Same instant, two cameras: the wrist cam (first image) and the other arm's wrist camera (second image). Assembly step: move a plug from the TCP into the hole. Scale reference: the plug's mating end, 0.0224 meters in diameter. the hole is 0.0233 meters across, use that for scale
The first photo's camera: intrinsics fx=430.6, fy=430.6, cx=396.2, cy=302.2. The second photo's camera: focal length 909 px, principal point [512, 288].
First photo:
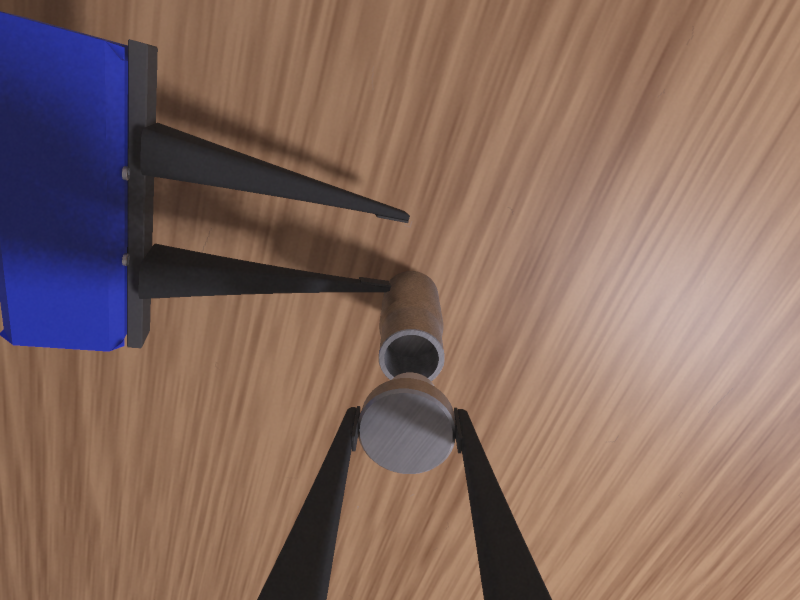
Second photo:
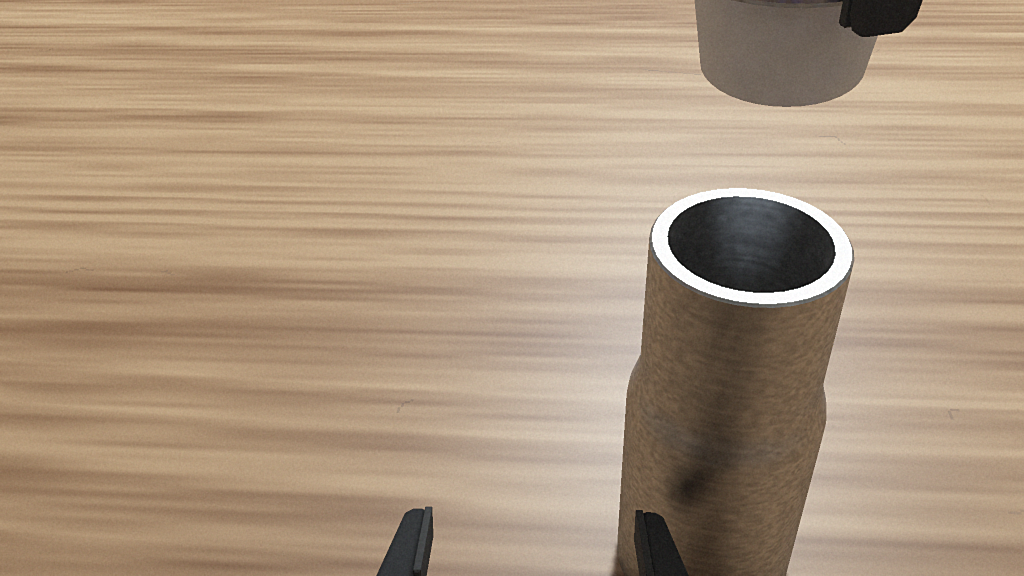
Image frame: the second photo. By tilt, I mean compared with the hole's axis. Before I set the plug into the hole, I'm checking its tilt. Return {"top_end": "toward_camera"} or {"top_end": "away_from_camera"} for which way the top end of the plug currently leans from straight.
{"top_end": "toward_camera"}
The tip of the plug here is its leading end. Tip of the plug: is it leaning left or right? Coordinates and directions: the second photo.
Right.
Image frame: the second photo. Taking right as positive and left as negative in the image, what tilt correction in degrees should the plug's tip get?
-2°
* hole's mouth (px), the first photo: [411, 359]
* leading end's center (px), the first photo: [410, 396]
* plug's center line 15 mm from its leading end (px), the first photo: [407, 419]
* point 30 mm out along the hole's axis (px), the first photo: [411, 400]
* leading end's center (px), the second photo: [781, 62]
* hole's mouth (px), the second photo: [750, 241]
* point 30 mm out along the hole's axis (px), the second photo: [782, 40]
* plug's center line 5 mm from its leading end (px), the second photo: [786, 25]
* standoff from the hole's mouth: 27 mm
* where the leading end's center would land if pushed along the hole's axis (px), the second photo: [752, 242]
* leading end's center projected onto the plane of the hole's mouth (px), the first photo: [410, 359]
